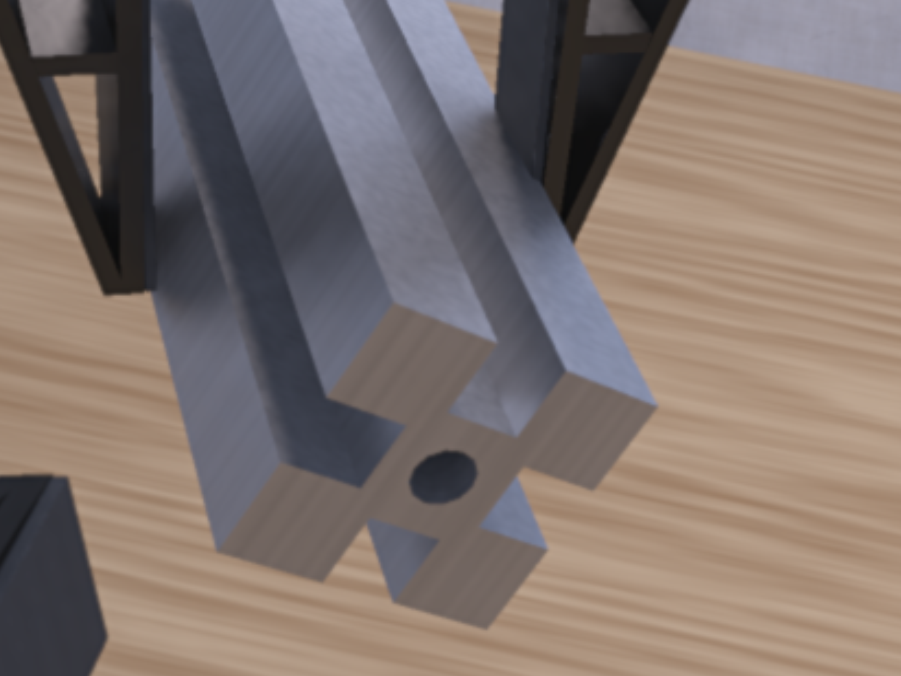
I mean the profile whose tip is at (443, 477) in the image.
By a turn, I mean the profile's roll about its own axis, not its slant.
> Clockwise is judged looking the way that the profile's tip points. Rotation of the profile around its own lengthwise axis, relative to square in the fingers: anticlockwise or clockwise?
anticlockwise
